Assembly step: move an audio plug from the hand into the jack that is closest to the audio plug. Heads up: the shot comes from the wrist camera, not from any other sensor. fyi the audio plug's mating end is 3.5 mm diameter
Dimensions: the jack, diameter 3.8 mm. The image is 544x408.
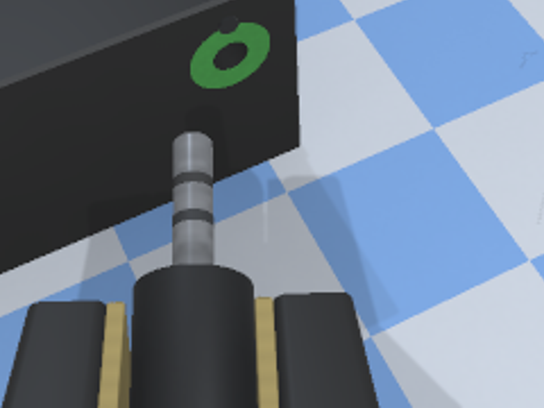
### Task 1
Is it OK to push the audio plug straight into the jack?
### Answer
No. Tilt the audio plug's rear end 25 deg right, pivoting on its leading end. Shift the audio plug 6.8 mm right and 3.5 mm to the far side. Then slide it straight in.
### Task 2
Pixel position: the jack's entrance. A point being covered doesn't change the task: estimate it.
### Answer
(230, 55)
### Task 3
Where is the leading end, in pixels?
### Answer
(192, 138)
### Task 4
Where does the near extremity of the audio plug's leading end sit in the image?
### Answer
(188, 131)
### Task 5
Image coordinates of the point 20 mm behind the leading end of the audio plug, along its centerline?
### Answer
(193, 363)
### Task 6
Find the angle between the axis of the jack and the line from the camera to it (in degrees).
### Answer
53 deg
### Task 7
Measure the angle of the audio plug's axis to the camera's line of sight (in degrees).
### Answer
60 deg
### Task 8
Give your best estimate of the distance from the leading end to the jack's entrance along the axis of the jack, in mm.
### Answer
8.5 mm
